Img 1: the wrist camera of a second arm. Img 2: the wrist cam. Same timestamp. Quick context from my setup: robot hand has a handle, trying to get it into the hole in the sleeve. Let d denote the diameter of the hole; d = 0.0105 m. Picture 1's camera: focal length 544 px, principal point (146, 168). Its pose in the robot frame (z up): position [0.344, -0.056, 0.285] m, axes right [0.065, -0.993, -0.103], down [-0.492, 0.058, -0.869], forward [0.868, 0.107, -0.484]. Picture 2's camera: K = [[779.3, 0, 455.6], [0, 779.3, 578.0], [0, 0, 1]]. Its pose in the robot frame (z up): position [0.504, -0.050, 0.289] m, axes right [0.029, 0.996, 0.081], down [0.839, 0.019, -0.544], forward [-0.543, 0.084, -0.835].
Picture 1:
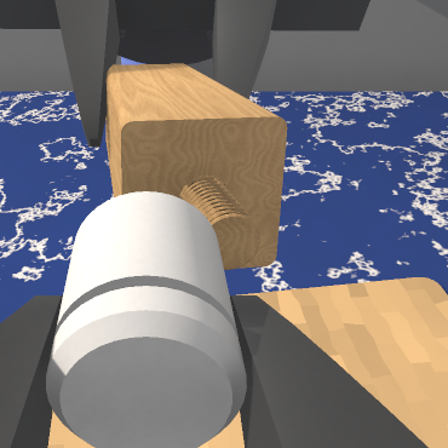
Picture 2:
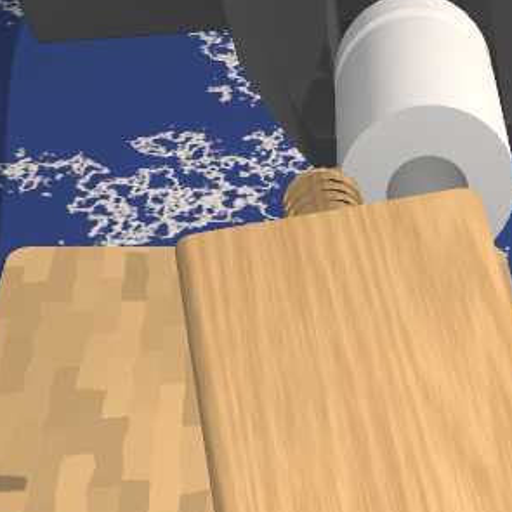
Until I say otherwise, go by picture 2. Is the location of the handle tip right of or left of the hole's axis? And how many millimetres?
Left, 13 mm
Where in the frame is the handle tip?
(322, 200)
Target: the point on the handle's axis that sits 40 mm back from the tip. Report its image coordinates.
(383, 476)
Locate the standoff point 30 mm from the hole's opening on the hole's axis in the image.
(449, 369)
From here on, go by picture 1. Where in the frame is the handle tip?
(230, 243)
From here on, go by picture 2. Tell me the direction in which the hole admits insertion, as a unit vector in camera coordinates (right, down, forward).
[-0.10, -0.87, 0.49]
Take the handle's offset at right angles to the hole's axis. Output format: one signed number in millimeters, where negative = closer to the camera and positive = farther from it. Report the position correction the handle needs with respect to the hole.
1
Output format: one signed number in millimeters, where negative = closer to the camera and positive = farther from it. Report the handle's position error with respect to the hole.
-1
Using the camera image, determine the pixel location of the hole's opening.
(427, 195)
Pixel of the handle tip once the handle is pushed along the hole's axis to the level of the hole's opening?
(322, 193)
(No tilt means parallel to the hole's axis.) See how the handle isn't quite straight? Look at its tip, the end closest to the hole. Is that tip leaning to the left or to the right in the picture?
Left
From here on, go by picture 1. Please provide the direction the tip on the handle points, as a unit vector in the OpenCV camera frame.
[0.13, 0.32, -0.94]
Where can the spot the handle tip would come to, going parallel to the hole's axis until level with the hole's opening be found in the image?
(231, 248)
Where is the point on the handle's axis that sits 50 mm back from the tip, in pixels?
(174, 151)
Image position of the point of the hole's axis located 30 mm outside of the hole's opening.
(146, 169)
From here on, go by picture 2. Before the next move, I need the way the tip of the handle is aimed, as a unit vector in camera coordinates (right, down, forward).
[-0.22, -0.90, 0.37]
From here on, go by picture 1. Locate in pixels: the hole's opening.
(146, 255)
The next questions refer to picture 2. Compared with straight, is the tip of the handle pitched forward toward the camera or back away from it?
The tip is pitched forward toward the camera.
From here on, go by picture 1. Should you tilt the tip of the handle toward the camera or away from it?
away
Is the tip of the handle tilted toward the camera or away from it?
toward
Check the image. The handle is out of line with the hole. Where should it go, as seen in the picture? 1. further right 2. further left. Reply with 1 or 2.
2
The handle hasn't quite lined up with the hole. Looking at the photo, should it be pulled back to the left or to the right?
It should be pulled back to the left.
